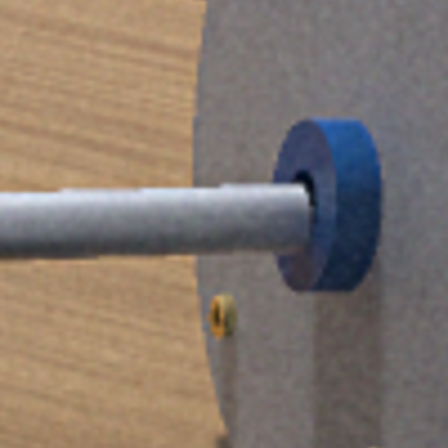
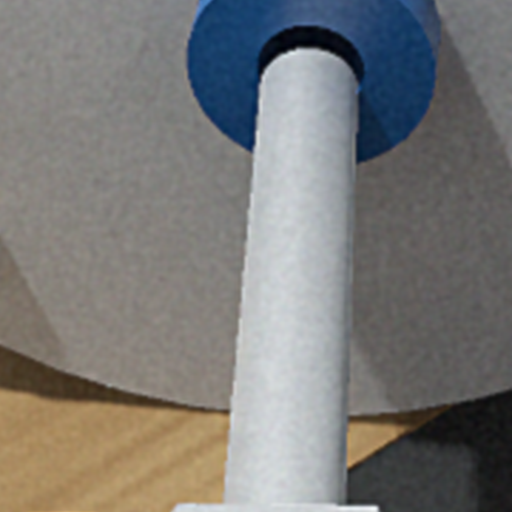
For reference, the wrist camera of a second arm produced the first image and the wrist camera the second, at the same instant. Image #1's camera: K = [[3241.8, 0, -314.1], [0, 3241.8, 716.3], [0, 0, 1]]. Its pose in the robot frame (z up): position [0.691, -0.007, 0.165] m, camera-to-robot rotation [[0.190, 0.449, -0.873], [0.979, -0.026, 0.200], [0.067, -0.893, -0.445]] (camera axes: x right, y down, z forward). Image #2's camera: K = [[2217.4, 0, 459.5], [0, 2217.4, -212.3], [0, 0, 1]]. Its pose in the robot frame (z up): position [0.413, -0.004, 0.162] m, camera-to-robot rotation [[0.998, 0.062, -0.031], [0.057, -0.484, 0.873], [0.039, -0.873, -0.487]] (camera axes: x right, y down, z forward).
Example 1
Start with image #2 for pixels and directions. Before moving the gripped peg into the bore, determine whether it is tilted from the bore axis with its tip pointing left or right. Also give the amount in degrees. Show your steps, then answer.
Tip at (309, 88)
30 mm back along its center line: (289, 413)
If it were straight, that would be at (247, 408)
The difference has a component of 42.7 px right
At about 17.74 px/mm, that's 42.7 / 17.74 = 2.4 mm
Its tail end leans asin(2.4 / 30) = 5° that way, so its tip points left
Final answer: Left, 5°
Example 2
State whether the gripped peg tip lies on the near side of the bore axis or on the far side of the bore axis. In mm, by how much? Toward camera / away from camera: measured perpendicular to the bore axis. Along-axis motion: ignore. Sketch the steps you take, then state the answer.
Image #2: tip at (309, 88), bore at (310, 69)
Image #1: tip at (296, 218), bore at (302, 206)
Let g be the gap along the axis, d the offset away from image #2's camera, and s the offset to the right in image #2
s ≈ 0.1 mm
In image #2 it looks 1.3 mm out along the axis: 0.6 g + 0.8 d = 1.3
In image #1 it looks 0.6 mm out along the axis: 0.93 g + 0.17 d - 0.34 s = 0.6
Solving: g = 0.4 mm, d = 1.3 mm
Final answer: Far side, 1.3 mm
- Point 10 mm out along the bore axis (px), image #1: (206, 205)
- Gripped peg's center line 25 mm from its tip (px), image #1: (62, 225)
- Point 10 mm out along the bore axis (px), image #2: (292, 162)
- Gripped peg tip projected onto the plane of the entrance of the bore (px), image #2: (309, 84)
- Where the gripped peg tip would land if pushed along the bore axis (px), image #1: (300, 218)
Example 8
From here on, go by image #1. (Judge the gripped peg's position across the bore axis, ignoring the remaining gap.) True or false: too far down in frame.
True
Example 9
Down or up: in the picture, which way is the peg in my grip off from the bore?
down
